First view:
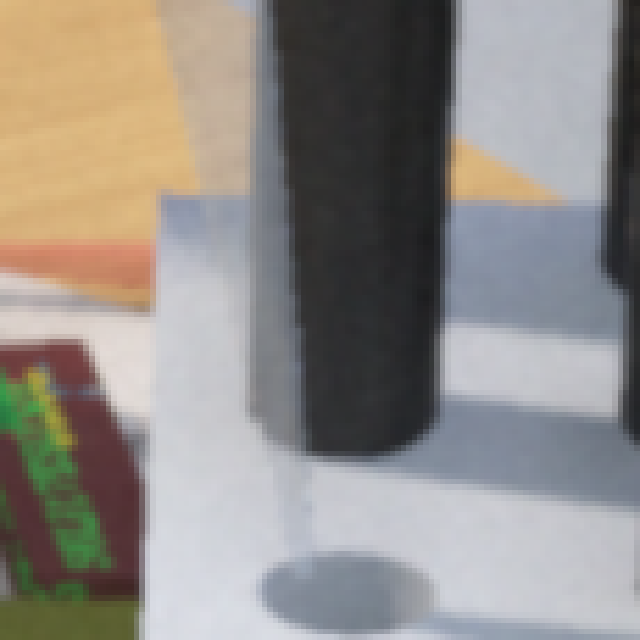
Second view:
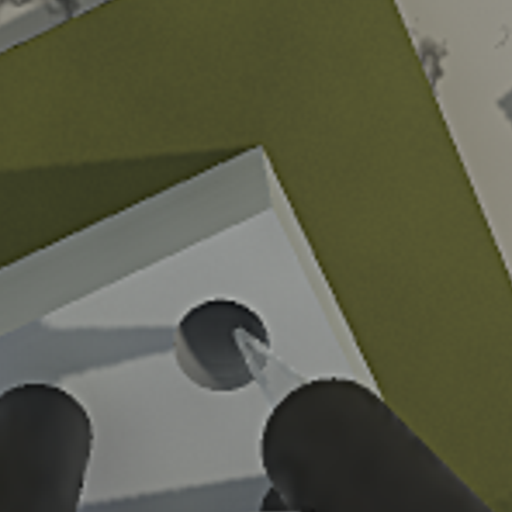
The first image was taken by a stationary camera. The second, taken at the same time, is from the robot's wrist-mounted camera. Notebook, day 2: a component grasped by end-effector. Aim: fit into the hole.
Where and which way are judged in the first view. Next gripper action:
Swing the component's tail end 10 degrees right and 3 degrees toward the camera, pivoting on its tip. Shift the component 3.3 mm right. Then guide it straight in.
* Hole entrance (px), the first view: (348, 593)
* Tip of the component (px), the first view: (304, 573)
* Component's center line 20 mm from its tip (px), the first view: (265, 325)
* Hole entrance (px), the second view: (221, 346)
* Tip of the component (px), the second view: (239, 333)
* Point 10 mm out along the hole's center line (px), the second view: (222, 366)
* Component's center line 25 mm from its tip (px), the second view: (278, 382)
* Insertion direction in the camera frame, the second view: [-0.14, -0.40, 0.91]
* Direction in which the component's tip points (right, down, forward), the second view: [-0.32, -0.37, 0.88]
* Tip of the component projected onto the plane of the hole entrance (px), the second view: (239, 329)
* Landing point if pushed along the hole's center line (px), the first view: (303, 599)
